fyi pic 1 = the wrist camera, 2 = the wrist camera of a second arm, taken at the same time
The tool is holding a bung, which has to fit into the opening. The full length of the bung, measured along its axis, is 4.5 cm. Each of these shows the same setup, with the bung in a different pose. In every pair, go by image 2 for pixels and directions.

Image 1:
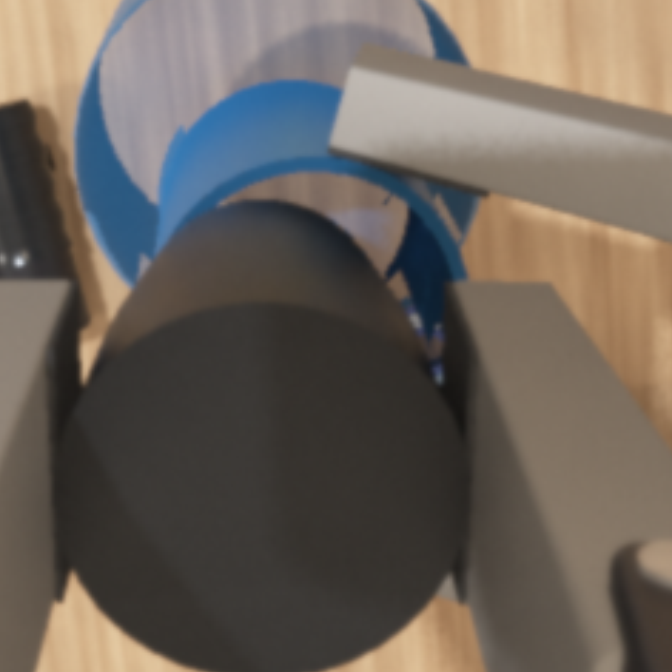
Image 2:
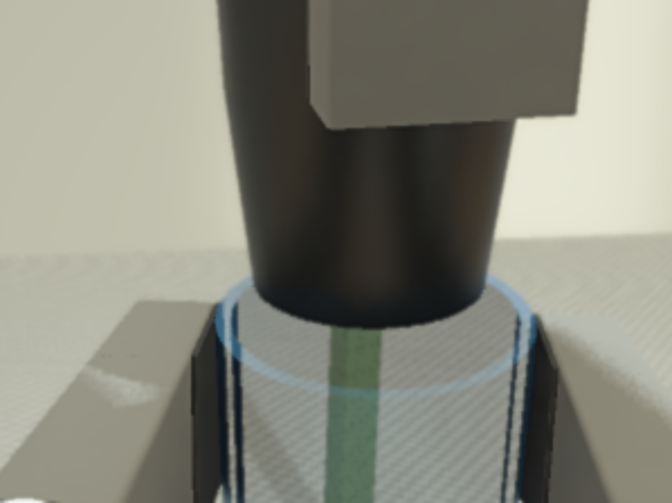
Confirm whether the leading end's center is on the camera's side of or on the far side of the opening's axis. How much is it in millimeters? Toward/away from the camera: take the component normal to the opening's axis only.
far side, 5 mm

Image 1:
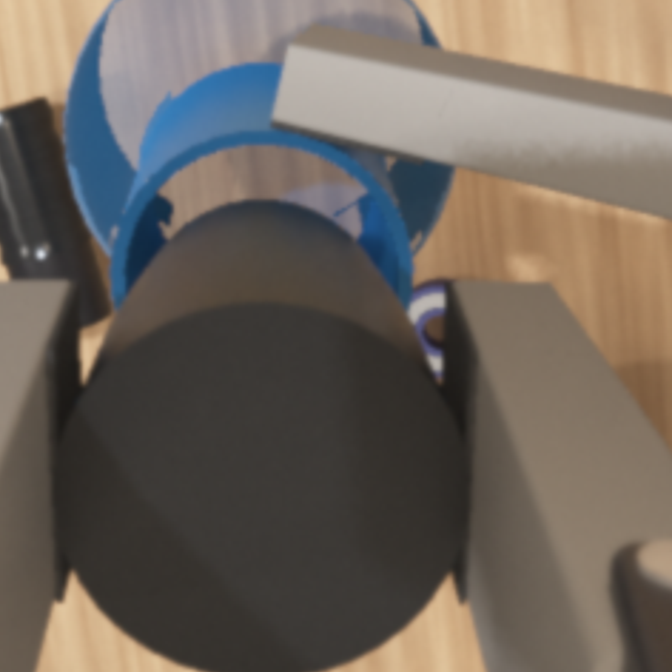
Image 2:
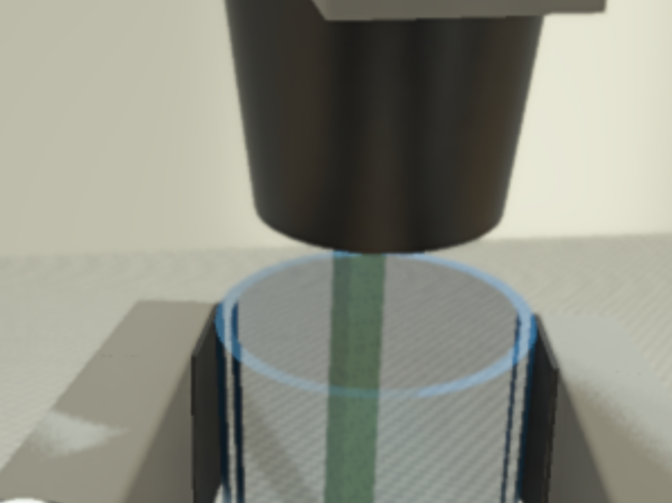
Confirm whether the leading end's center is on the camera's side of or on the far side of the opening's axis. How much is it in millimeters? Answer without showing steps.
0 mm

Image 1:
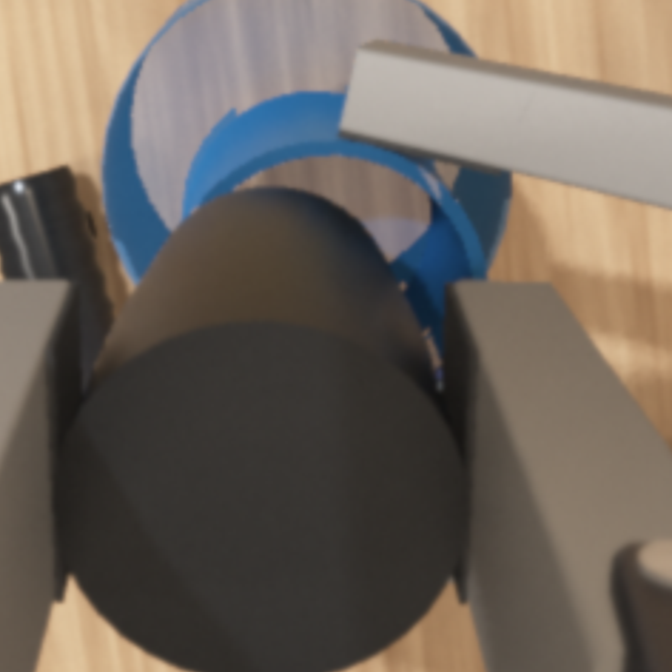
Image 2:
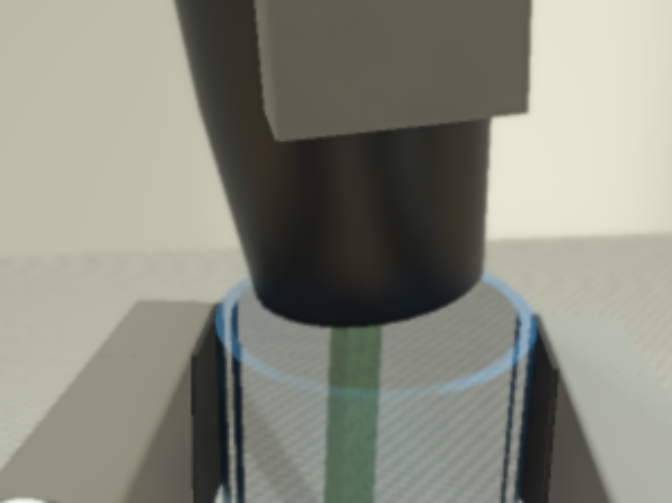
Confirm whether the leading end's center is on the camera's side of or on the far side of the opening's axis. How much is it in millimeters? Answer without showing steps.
far side, 6 mm

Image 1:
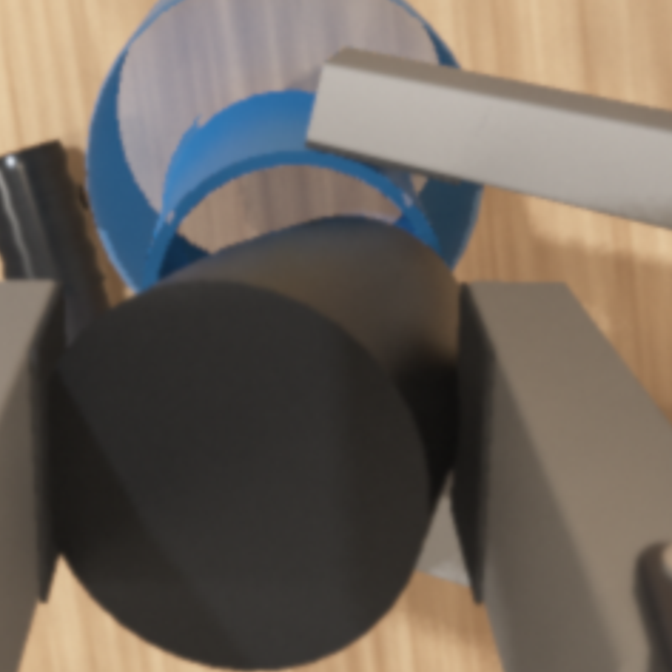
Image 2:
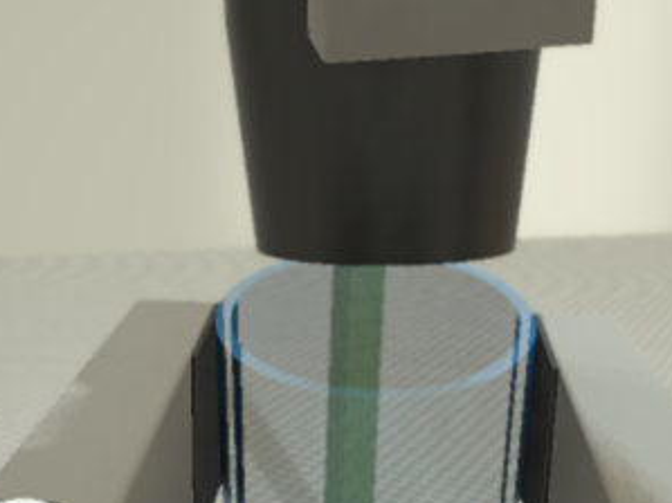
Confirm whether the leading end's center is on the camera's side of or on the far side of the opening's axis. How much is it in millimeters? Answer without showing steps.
camera's side, 6 mm

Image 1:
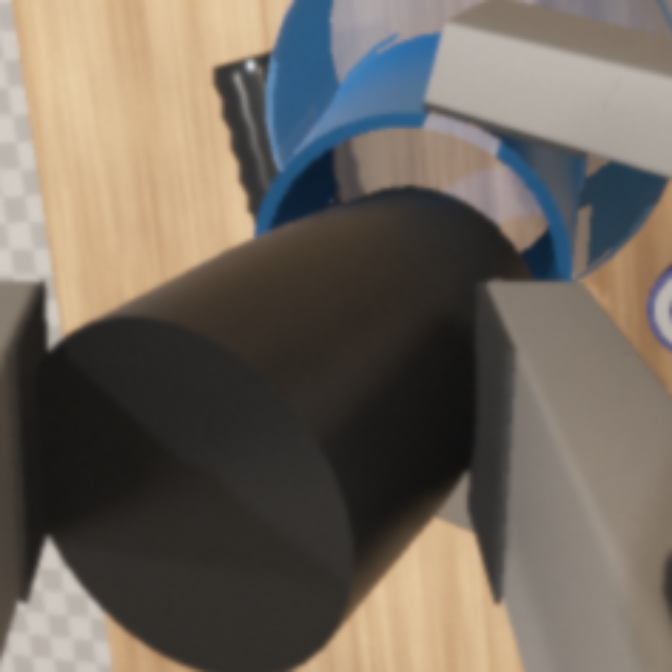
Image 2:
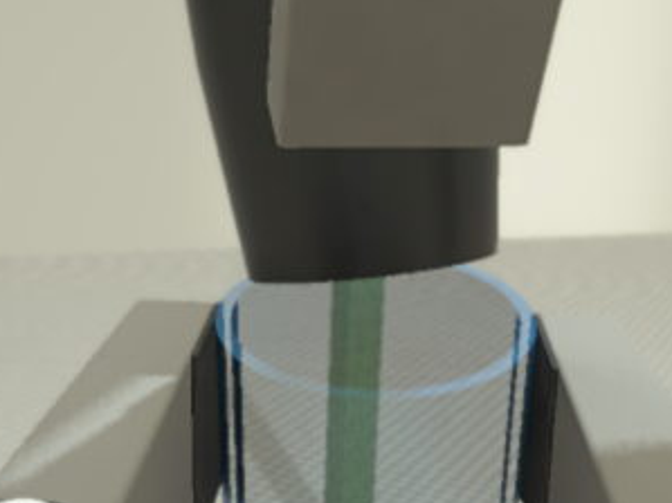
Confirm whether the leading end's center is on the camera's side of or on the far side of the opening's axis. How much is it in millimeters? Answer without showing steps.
camera's side, 3 mm

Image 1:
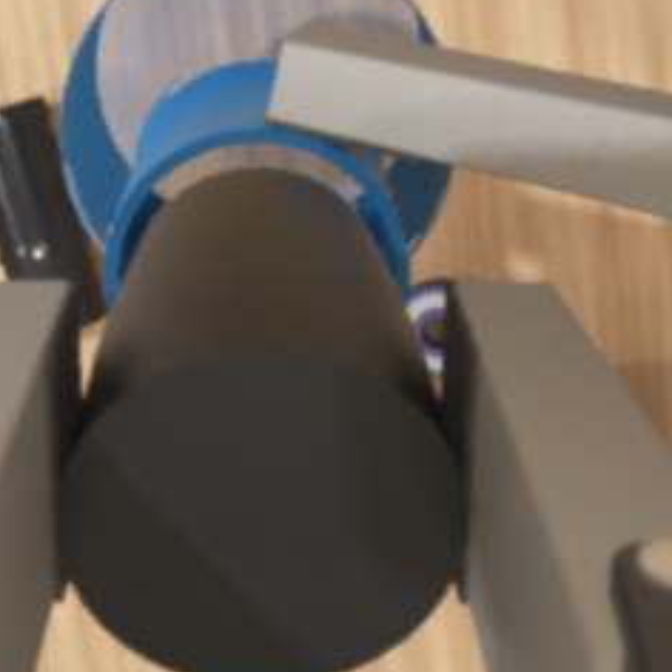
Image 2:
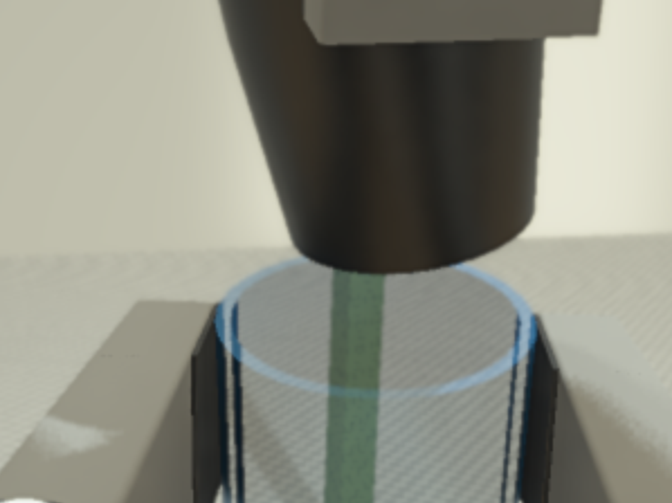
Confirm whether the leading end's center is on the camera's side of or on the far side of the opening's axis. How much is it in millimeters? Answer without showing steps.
far side, 1 mm
